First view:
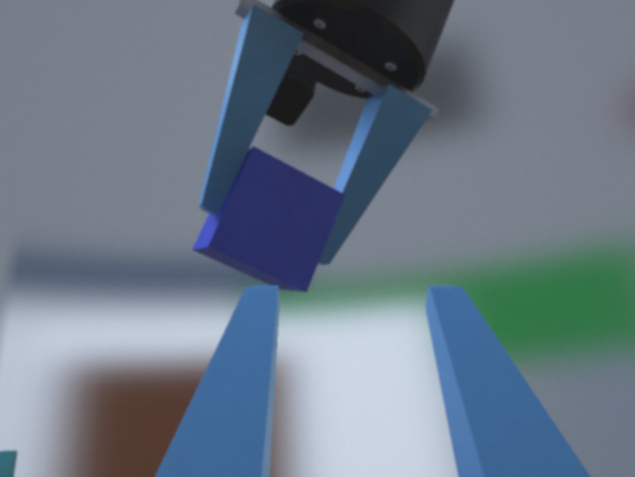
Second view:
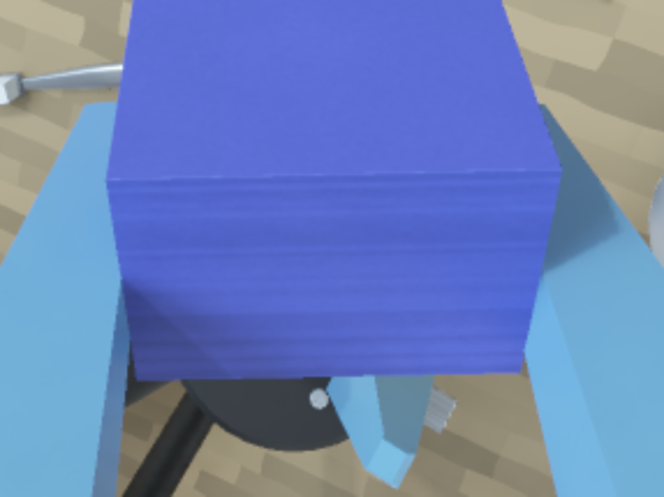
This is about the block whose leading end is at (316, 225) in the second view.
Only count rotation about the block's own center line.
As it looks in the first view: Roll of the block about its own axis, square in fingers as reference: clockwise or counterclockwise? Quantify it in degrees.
0 deg
